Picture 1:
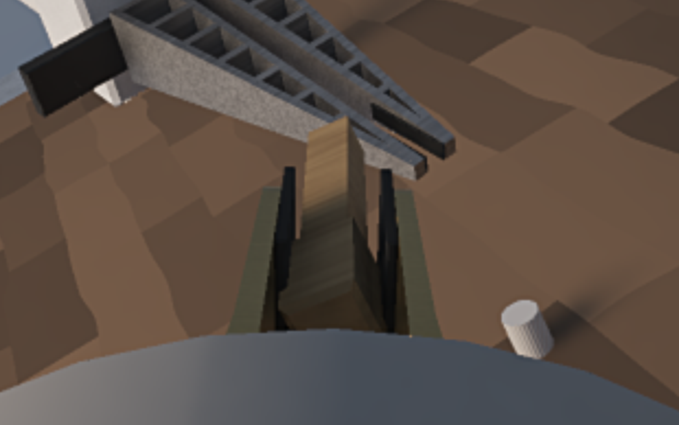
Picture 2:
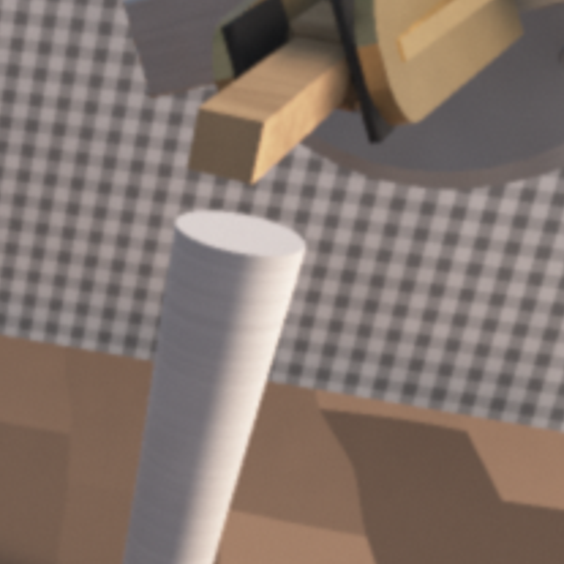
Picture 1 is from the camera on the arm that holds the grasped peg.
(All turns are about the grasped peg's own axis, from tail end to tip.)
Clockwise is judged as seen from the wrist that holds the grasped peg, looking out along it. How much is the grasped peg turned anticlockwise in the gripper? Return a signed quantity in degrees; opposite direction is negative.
26
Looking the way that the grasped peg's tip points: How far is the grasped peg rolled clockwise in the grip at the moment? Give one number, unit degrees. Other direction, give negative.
-26
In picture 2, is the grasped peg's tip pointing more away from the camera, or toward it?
Toward
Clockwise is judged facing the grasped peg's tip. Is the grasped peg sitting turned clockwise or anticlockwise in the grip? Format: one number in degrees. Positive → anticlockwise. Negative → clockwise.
-26
